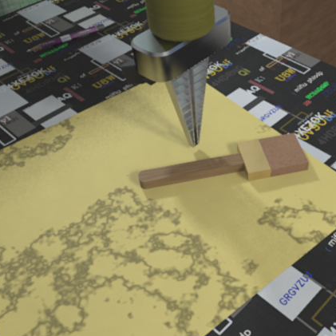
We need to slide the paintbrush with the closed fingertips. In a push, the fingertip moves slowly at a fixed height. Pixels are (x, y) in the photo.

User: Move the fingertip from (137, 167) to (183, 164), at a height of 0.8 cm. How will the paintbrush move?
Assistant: It slides along with almost no turn.
